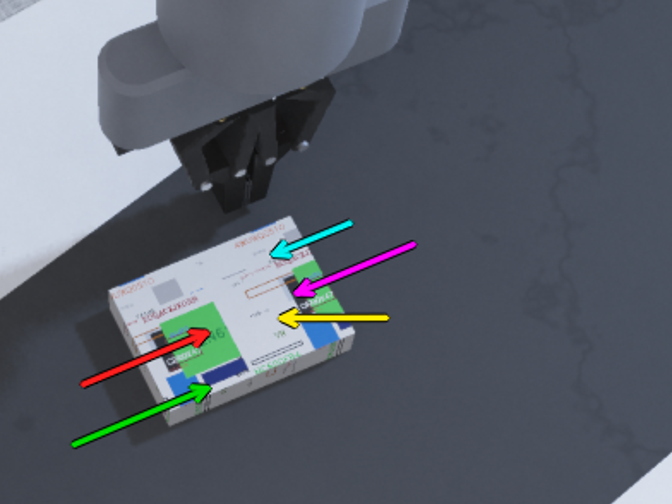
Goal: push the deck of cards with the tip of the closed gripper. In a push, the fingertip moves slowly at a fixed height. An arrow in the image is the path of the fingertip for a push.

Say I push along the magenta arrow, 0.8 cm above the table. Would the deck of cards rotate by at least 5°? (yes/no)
no
